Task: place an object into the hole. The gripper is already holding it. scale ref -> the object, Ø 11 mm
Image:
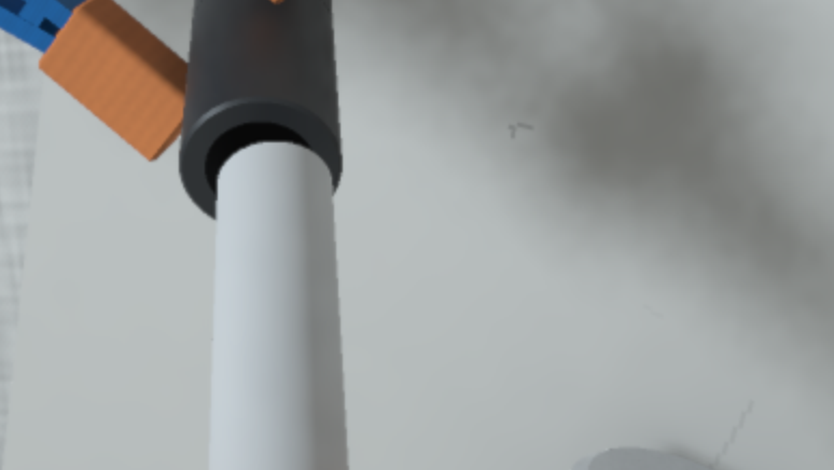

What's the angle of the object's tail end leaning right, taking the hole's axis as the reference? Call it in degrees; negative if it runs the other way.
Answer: 1
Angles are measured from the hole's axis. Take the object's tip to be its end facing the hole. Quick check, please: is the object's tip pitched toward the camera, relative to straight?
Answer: Yes
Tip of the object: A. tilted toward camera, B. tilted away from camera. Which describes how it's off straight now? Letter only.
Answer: A
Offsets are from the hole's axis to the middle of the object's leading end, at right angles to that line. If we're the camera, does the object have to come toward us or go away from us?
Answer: away from us
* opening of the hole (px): (260, 168)
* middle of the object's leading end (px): (275, 185)
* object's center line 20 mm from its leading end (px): (277, 341)
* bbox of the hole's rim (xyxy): [204, 121, 316, 213]
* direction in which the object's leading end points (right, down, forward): [-0.03, -0.68, 0.74]
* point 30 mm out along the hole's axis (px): (257, 373)
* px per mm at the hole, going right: 10.0
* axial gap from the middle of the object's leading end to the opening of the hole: 6 mm
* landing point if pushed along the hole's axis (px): (274, 152)
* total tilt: 7°
